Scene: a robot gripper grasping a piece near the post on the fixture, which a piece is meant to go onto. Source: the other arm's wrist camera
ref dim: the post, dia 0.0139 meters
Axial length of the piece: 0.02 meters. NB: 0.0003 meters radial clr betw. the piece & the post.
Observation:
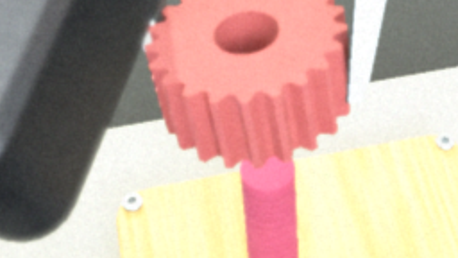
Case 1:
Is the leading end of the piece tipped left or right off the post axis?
Right
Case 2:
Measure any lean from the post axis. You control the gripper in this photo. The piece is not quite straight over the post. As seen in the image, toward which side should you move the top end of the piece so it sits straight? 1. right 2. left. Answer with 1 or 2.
1
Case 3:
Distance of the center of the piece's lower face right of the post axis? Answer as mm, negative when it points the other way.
-0.9
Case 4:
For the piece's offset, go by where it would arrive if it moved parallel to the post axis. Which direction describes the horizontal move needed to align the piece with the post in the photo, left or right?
Right
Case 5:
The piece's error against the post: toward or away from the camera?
Toward
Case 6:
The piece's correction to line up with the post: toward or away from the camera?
Away
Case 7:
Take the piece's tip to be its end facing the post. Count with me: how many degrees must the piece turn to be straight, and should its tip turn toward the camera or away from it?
4 degrees, away from the camera.
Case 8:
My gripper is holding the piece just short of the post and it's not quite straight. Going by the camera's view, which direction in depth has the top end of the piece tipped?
Away from the camera
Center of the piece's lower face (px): [259, 97]
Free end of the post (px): [267, 168]
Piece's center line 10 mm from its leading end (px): [253, 65]
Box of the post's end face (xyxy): [239, 147, 295, 190]
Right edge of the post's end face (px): [295, 166]
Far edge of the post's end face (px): [266, 147]
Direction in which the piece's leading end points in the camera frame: [0.05, 0.75, 0.66]
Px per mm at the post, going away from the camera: 3.1
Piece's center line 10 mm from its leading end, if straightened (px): [257, 67]
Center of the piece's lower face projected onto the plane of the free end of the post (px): [265, 185]
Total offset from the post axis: 5.5 mm
